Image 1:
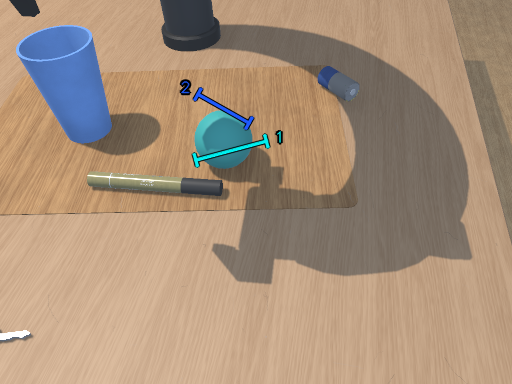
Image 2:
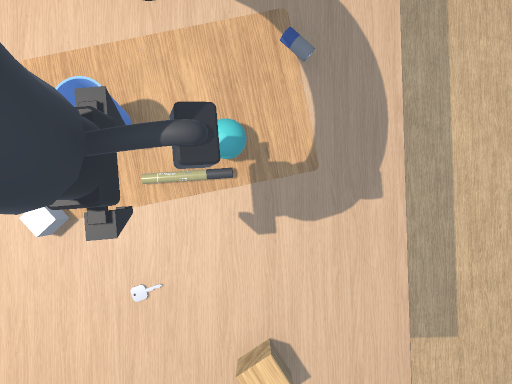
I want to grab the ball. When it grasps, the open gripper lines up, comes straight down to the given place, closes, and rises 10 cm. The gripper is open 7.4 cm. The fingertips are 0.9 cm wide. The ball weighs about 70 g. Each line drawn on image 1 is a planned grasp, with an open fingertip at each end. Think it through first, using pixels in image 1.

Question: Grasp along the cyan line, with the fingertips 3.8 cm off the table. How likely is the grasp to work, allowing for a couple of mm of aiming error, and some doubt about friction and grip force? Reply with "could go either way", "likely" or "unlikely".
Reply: Open fingertips: (195, 160) and (266, 141)
Way in: clear.
The fingers overlap it by 1.1 cm from their tips.
They meet a corner or a slope.
That's too steep for friction to hold.
Answer: unlikely
